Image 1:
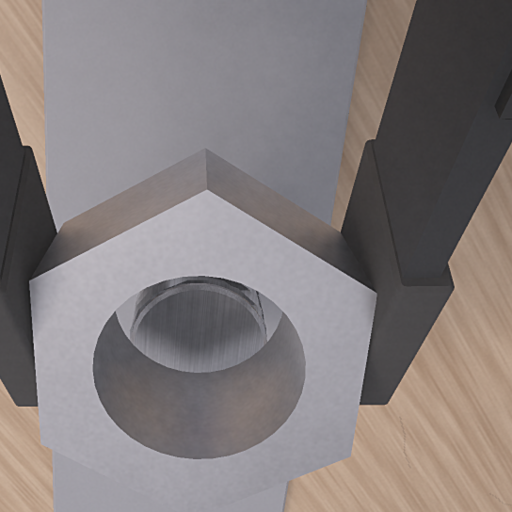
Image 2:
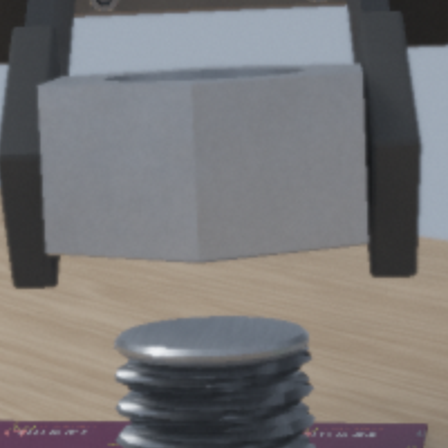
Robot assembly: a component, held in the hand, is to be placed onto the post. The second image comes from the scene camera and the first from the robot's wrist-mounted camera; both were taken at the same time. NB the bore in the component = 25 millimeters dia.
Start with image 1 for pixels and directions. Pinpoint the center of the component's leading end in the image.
[198, 299]
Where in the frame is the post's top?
[198, 348]
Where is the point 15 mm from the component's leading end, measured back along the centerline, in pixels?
[198, 350]
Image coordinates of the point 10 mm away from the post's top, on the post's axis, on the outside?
[198, 381]
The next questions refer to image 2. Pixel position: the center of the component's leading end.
[211, 237]
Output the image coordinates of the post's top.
[211, 332]
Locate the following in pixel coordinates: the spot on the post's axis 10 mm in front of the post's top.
[208, 248]
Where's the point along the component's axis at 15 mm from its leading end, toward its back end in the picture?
[206, 117]
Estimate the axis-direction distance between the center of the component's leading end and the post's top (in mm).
9.4
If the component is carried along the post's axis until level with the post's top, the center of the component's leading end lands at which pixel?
[214, 312]
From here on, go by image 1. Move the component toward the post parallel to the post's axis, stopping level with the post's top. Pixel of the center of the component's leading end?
[198, 273]
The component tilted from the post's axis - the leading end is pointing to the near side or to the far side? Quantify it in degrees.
0°
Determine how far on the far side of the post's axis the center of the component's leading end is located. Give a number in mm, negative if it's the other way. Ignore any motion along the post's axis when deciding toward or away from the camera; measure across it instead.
-13.7
